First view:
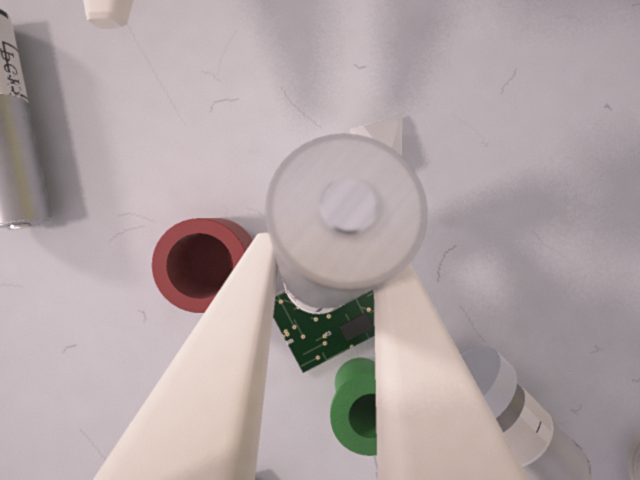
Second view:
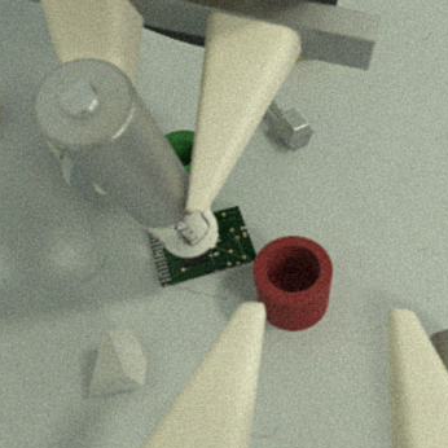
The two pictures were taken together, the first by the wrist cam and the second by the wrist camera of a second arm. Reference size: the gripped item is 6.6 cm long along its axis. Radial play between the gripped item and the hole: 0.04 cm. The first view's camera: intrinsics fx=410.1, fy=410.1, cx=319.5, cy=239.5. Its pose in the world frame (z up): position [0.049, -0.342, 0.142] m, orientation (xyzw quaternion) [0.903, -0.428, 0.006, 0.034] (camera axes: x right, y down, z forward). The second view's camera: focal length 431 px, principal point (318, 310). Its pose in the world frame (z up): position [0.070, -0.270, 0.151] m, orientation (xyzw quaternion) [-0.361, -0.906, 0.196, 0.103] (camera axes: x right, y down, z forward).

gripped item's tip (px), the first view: (318, 278)
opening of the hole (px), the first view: (199, 266)
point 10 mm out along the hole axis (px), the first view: (190, 270)
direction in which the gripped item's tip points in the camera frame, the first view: [-0.05, 0.21, 0.98]
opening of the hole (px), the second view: (293, 268)
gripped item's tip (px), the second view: (190, 232)
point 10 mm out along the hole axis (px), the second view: (292, 252)
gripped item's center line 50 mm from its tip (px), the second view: (120, 148)
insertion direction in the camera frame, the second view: [-0.04, 0.43, 0.90]
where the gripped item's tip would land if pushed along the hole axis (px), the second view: (197, 250)
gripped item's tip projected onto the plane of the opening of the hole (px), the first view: (316, 273)
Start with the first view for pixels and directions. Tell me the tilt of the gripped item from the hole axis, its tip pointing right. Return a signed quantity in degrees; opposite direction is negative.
-0.9
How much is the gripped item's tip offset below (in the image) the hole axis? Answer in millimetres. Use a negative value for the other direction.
2.3
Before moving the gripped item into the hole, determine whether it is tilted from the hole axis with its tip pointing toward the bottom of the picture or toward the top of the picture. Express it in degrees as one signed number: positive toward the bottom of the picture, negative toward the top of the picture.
15.6
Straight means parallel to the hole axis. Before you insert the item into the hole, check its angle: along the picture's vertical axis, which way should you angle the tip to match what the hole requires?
Up
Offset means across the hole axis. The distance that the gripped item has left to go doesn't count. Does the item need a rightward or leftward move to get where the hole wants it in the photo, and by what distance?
Leftward, 33.8 mm
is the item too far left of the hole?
no
